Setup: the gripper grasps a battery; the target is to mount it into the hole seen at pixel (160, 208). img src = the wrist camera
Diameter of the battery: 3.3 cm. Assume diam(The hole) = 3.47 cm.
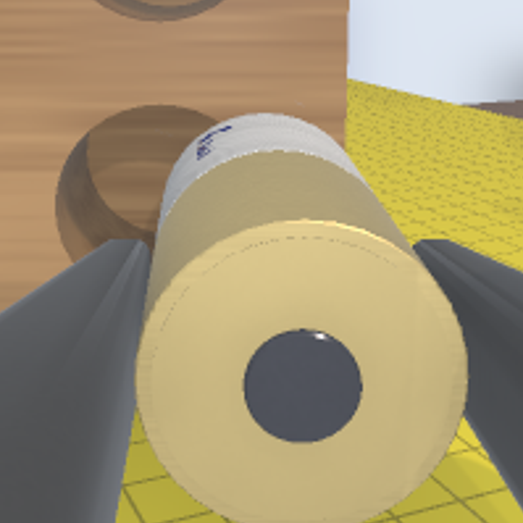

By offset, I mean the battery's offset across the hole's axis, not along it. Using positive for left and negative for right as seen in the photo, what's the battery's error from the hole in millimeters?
-16.8 mm
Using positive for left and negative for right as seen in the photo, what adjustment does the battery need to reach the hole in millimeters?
+16.8 mm
